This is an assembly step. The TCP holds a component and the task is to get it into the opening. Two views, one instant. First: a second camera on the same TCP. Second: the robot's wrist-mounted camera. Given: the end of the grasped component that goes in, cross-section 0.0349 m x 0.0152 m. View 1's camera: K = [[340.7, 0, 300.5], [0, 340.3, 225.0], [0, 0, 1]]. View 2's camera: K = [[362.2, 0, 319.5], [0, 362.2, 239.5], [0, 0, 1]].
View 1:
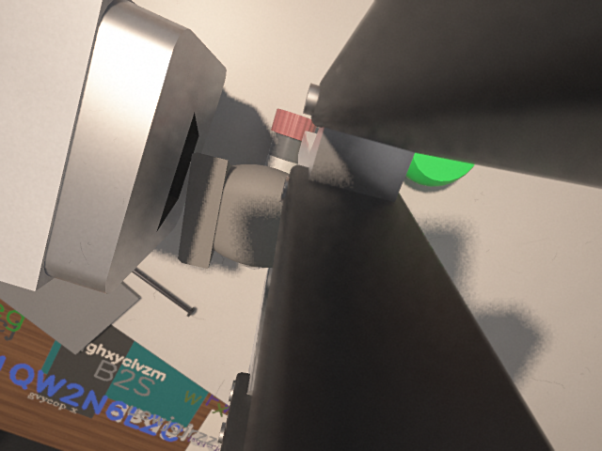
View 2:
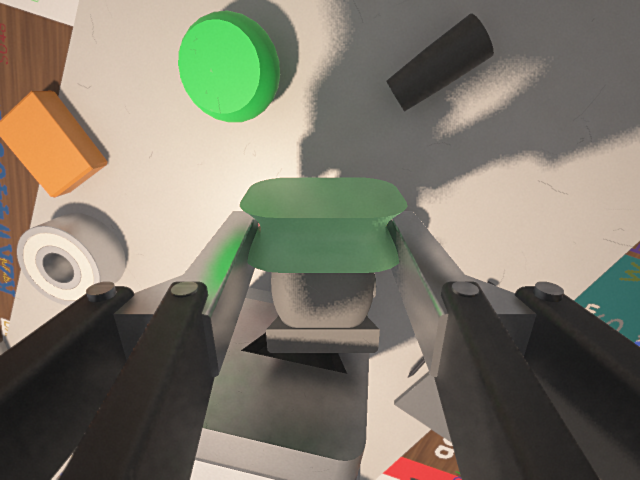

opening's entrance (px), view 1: (182, 171)
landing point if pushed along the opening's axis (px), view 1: (174, 194)

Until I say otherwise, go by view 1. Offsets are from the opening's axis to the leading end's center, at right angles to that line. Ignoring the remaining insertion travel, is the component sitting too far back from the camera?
Yes.

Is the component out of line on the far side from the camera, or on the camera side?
On the far side from the camera, 2.5 mm.
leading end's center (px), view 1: (191, 201)
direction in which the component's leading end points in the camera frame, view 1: [-0.97, -0.24, -0.11]
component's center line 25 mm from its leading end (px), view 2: (322, 273)
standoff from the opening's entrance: 5.2 mm
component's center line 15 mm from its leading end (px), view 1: (240, 212)

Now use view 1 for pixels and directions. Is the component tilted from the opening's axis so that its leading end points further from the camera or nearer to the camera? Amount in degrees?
further, 4 degrees

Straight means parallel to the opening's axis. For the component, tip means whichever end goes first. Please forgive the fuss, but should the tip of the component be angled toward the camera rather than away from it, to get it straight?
Yes
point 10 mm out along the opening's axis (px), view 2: (301, 322)

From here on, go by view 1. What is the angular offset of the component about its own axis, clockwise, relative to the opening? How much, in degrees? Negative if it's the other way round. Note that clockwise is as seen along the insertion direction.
-9
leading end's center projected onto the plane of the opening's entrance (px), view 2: (320, 350)
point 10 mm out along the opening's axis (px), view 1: (214, 183)

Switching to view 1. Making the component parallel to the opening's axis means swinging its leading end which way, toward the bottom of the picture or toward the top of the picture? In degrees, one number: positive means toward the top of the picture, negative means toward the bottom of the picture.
7

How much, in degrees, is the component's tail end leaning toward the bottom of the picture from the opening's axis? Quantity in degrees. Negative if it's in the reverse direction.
-7
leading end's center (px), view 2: (322, 337)

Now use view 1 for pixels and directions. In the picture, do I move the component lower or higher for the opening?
Move it higher in the picture.

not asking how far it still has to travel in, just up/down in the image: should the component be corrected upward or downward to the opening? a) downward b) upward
b
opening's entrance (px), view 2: (298, 346)

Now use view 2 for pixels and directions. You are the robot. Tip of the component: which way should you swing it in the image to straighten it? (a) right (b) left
b
